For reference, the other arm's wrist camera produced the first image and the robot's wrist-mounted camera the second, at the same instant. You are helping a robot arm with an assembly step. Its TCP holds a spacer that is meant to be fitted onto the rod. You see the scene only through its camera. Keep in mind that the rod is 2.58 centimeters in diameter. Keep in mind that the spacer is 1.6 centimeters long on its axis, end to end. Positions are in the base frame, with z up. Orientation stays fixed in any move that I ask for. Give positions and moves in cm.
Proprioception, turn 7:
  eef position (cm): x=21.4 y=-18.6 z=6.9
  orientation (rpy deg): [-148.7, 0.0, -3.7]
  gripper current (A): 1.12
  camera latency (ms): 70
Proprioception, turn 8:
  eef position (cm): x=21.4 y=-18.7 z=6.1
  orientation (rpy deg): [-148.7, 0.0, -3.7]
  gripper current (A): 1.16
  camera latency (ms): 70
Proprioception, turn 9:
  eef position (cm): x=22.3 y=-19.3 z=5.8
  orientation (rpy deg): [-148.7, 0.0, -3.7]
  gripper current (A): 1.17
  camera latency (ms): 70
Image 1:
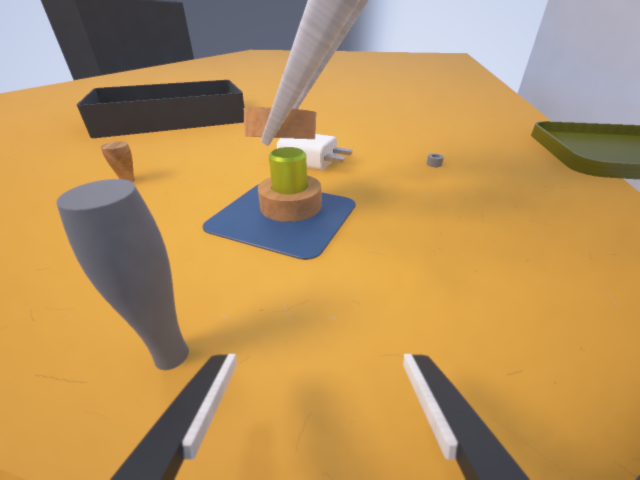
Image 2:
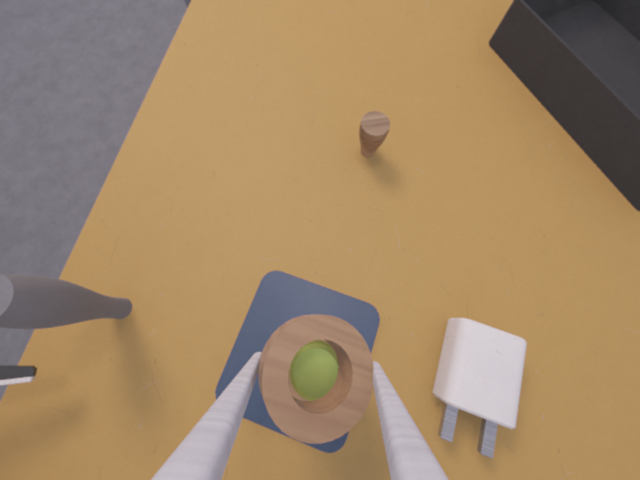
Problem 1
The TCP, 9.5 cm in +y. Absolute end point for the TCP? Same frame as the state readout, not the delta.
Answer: x=22.3 y=-9.8 z=5.8
